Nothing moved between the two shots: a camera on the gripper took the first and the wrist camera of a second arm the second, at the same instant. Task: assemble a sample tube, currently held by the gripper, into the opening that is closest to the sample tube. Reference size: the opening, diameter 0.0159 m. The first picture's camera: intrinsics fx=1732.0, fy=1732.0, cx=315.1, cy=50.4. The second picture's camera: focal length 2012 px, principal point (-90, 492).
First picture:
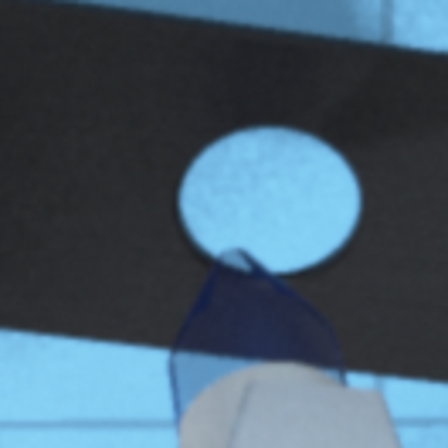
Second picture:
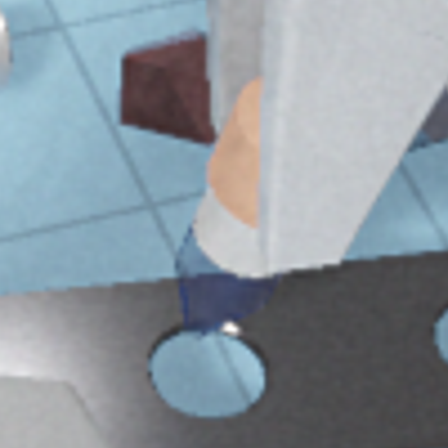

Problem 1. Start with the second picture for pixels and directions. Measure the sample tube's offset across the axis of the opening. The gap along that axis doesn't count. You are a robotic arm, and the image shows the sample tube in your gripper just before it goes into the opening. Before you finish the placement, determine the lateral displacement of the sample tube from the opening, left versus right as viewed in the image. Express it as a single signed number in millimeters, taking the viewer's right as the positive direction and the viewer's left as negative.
-3 mm
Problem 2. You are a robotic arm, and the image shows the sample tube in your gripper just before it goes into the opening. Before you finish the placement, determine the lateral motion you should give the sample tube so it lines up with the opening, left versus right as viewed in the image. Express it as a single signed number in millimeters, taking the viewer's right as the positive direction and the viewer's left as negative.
+3 mm
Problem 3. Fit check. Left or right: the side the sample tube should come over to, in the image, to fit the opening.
Right
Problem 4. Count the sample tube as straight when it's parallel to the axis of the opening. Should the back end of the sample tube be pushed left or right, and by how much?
Left, 10°
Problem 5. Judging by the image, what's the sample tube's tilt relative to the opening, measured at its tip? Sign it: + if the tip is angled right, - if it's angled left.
-10°
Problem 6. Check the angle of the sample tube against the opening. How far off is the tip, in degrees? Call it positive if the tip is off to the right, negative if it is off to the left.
-10°
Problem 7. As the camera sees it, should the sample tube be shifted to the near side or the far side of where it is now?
the far side
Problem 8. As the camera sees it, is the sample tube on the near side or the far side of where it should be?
the near side
